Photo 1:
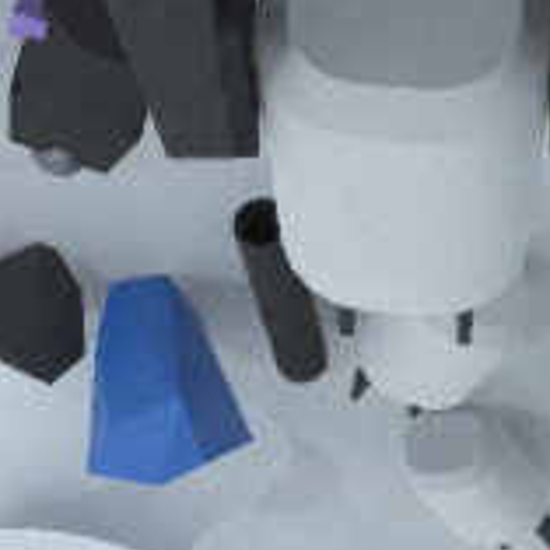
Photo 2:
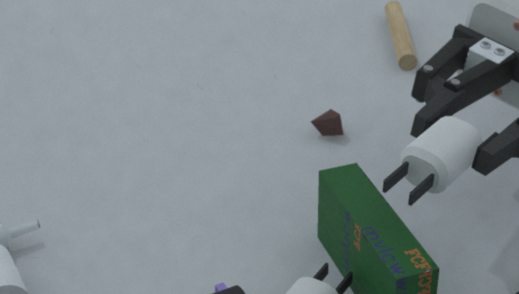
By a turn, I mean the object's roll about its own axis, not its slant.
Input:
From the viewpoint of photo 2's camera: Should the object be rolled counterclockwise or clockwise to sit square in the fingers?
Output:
Clockwise
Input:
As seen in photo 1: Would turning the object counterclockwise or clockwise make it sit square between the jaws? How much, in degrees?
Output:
5 degrees counterclockwise
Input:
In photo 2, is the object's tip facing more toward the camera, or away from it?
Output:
Toward
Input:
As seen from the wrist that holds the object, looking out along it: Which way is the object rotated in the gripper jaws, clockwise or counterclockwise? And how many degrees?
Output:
5 degrees clockwise
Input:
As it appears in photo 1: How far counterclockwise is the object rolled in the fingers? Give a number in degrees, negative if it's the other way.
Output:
-5
